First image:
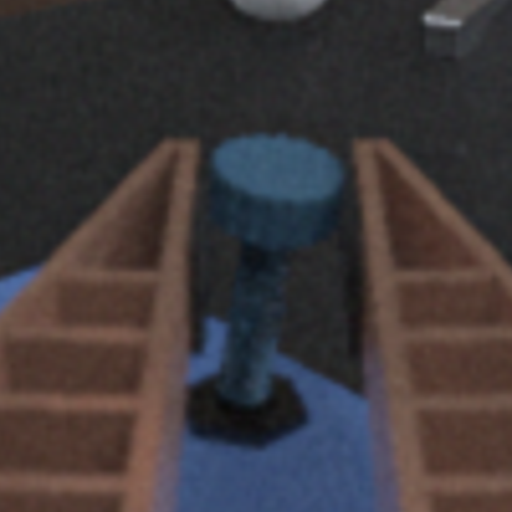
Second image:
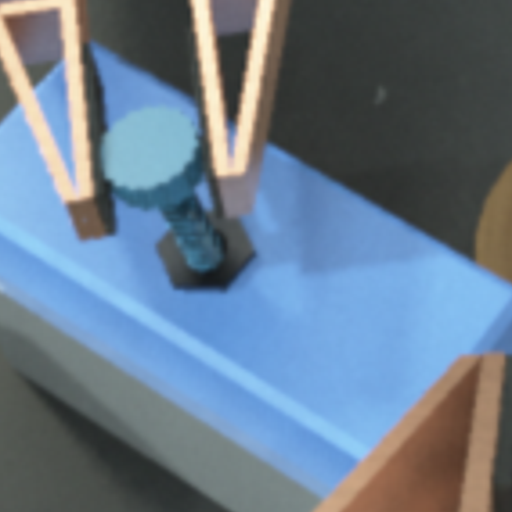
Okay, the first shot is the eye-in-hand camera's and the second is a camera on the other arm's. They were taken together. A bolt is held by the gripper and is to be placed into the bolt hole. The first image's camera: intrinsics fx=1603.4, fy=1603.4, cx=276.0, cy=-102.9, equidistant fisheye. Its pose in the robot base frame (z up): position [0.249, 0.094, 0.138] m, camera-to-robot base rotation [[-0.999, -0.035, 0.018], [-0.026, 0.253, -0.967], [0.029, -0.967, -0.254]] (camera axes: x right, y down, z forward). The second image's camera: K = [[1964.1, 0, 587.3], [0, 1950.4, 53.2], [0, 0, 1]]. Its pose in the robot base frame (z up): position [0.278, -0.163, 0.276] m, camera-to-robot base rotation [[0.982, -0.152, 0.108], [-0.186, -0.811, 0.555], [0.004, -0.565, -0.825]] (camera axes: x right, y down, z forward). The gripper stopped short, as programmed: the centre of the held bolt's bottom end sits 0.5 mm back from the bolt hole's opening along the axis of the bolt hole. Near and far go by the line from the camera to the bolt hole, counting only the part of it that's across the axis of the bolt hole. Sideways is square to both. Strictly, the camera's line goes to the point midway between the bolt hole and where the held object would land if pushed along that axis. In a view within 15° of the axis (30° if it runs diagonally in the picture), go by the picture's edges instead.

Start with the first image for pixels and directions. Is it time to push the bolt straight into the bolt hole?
Not yet. Tilt the bolt's top 6° to the left and 4° further from the camera, pivoting on its tip. Move the bolt 1 mm nearer to the camera. Then slide it straight in.

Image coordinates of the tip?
x=242, y=389

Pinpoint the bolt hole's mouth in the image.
x=243, y=400

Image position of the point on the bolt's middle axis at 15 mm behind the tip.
x=265, y=257

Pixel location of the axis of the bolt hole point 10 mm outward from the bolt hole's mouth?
x=245, y=309

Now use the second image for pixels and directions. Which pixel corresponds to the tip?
x=205, y=254

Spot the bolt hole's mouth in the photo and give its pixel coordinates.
x=204, y=247

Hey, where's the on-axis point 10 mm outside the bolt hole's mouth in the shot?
x=192, y=208

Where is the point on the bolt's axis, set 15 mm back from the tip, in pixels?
x=171, y=190

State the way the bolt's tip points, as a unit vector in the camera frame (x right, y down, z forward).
[0.12, 0.60, 0.79]

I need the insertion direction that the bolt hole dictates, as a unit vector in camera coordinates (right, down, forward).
[0.00, 0.57, 0.82]

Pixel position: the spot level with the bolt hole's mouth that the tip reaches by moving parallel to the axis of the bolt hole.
x=206, y=255

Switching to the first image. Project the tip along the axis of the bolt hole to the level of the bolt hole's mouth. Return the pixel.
x=242, y=393

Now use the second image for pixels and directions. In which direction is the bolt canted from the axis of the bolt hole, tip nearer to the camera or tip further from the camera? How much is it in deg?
5° nearer

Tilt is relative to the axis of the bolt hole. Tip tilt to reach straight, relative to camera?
5° away from the camera.

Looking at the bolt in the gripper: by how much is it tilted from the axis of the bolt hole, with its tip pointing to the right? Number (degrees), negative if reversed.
6

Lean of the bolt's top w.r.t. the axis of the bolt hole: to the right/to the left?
Left
